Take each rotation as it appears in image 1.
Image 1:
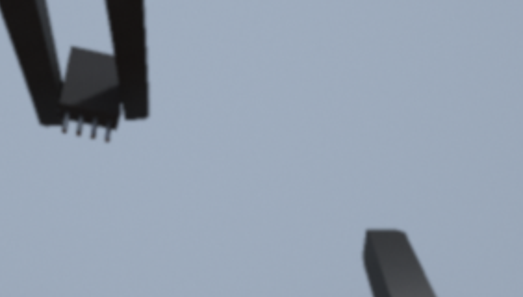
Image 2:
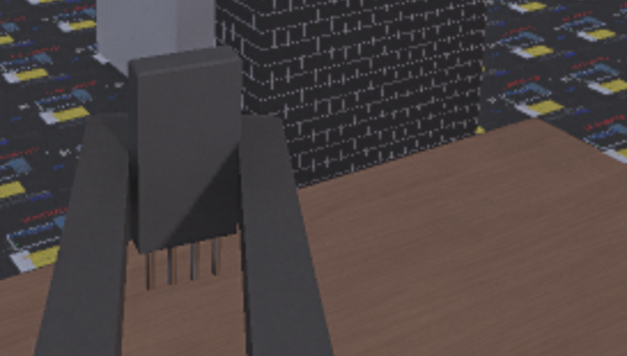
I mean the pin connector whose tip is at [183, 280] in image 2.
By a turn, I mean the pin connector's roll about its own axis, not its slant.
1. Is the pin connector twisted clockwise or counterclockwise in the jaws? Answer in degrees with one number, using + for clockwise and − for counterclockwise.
19

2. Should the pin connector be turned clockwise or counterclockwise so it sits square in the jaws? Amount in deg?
counterclockwise, 19 degrees
